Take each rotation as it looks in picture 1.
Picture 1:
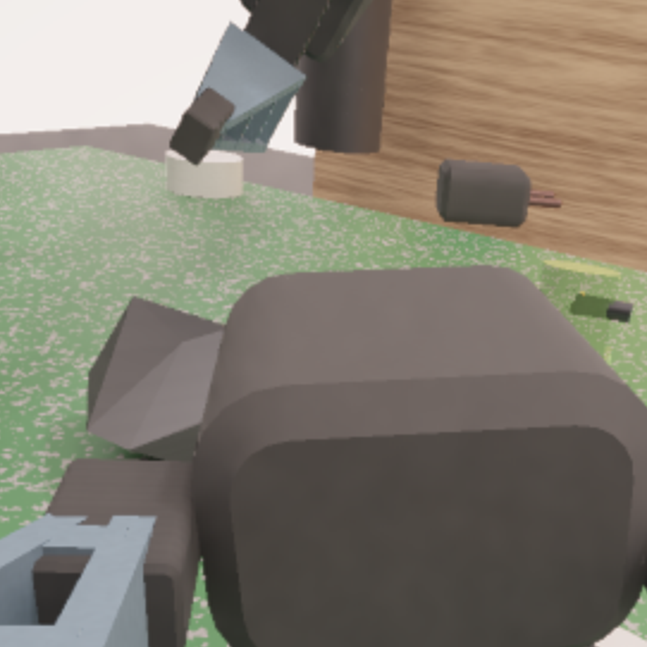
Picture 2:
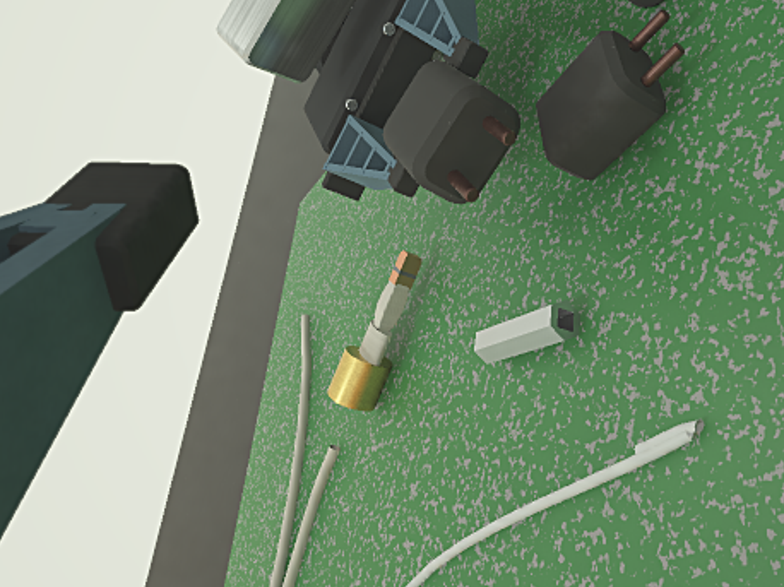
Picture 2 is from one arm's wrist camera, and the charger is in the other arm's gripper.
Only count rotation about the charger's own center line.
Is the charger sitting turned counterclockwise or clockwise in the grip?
counterclockwise
